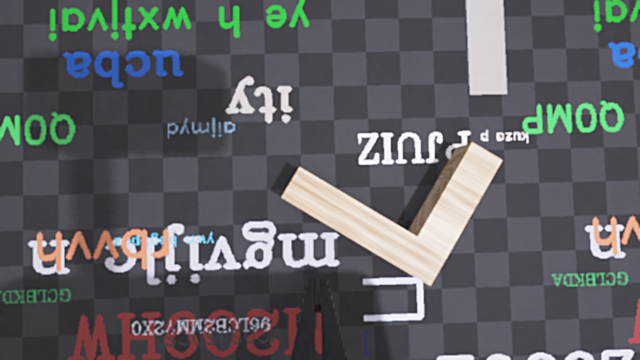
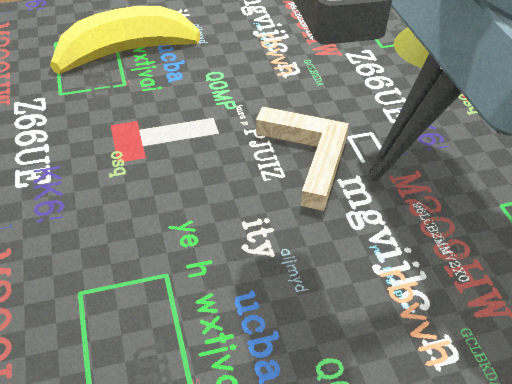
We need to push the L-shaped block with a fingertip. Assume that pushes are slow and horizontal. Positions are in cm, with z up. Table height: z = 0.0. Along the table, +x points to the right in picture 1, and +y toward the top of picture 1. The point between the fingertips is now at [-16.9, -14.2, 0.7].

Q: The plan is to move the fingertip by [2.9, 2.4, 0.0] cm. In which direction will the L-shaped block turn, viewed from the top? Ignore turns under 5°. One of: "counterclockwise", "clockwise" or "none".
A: none

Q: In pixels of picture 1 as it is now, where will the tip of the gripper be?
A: [378, 229]

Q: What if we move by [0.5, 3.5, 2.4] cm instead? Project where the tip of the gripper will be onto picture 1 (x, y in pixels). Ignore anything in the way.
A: [331, 209]
